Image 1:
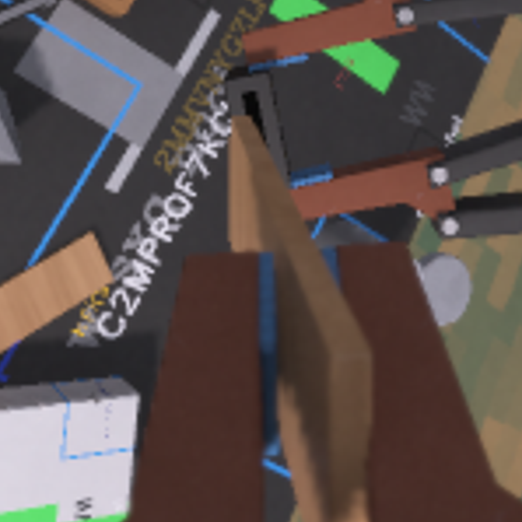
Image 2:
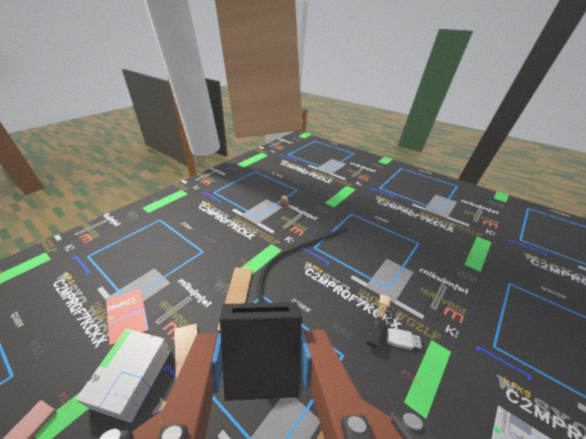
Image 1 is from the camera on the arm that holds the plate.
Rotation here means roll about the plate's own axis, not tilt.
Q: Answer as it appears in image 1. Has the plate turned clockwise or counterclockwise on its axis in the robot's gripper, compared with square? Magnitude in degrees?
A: 3° clockwise
